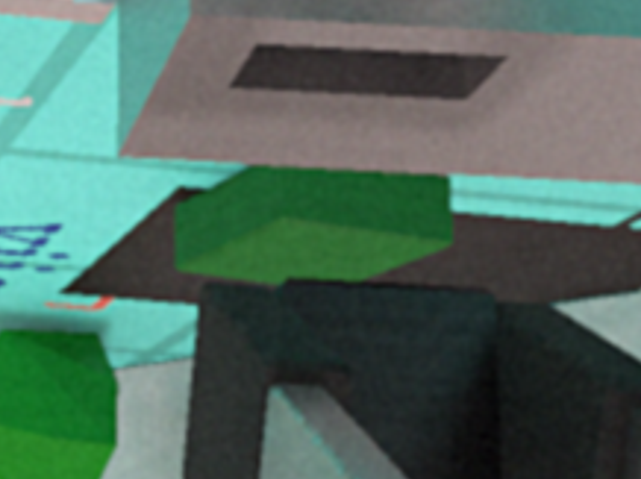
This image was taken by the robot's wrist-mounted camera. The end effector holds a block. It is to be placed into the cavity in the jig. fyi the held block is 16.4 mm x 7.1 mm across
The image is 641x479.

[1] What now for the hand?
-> It's lined up and straight, so guide it straight in.
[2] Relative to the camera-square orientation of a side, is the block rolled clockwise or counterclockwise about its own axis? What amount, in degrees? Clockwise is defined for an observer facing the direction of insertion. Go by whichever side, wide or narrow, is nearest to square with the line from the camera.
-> Clockwise, 16 degrees
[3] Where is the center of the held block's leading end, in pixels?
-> (375, 290)
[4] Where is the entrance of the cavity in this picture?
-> (364, 72)
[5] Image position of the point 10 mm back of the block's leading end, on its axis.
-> (378, 415)
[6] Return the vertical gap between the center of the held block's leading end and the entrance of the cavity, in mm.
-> 18.3 mm
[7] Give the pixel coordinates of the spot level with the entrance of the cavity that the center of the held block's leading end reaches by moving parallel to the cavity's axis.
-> (369, 72)
